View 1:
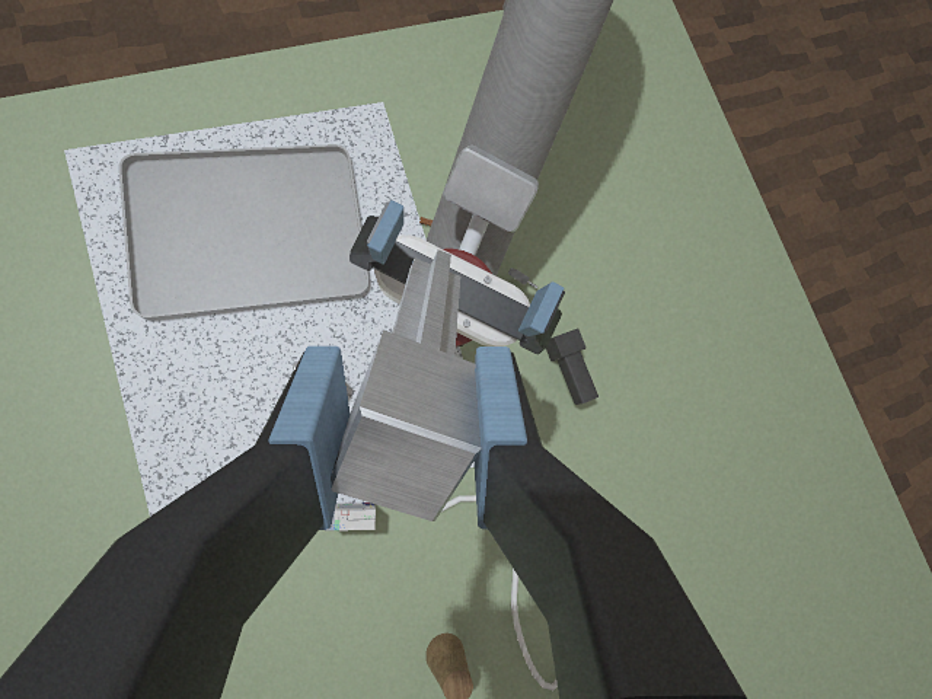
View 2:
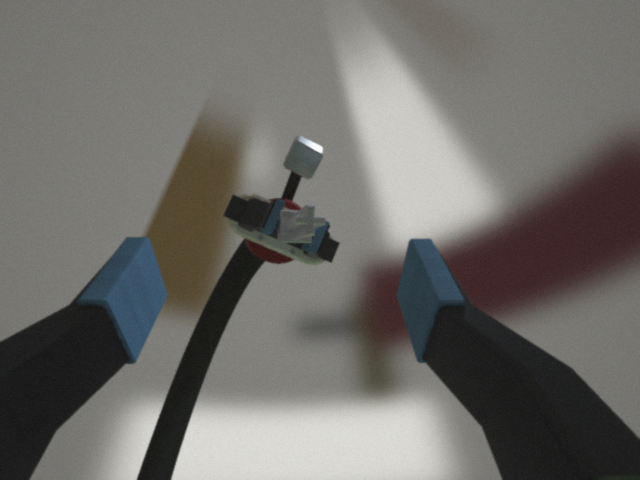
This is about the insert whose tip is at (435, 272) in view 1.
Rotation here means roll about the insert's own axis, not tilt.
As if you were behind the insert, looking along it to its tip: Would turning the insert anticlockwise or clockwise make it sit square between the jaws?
anticlockwise
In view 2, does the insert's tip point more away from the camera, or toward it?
toward
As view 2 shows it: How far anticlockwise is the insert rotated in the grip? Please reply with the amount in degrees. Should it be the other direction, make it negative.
22
